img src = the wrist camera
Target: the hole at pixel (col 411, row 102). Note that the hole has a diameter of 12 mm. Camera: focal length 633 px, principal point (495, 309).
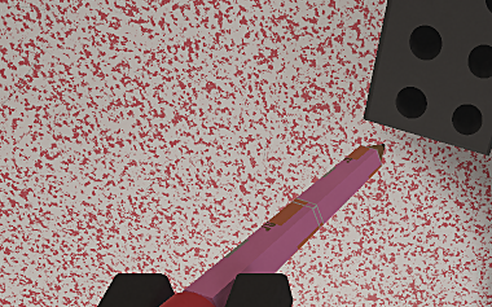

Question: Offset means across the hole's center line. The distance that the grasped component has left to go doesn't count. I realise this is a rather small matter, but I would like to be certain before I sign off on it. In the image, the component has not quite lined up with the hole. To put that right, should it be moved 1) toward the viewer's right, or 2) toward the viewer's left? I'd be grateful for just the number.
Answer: 1
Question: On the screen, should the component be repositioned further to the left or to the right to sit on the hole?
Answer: It should be repositioned further to the right.
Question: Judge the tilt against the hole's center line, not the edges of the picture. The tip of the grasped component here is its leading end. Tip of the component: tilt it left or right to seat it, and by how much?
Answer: Left by 11°
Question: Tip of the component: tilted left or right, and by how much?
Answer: Right by 11°
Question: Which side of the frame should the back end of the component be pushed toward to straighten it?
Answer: Right
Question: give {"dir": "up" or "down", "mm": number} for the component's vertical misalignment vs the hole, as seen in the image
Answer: {"dir": "down", "mm": 5.0}
